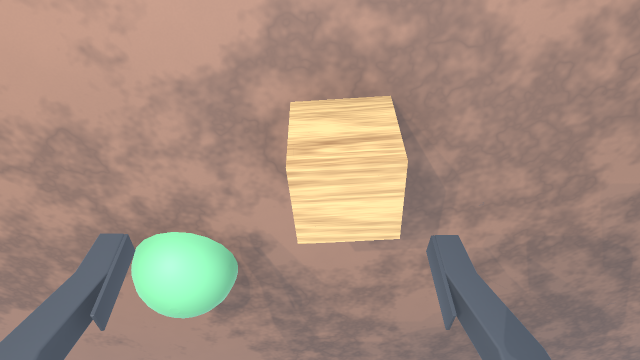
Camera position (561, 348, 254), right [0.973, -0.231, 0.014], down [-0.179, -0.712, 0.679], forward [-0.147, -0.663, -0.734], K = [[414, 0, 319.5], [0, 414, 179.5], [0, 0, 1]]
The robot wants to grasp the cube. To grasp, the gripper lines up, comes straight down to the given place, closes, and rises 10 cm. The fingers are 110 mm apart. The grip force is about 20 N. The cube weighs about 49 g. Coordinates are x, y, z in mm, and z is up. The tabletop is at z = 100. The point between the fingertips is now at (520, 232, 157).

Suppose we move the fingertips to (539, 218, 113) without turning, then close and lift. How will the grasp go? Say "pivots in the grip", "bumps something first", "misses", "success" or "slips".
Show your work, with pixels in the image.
Open fingertips: (216, 179) and (451, 181)
Their height above the table: 13 mm
Way in: clear.
The fingers overlap it by 31 mm from their tips.
Width at the pads: 42 mm
Once gripped, the pads press on it head-on.
Weight: about 49 g
Center of mass: (344, 169), 15 mm horizontally from the middle of where it's gripped
The pads can hold that.
Answer: success
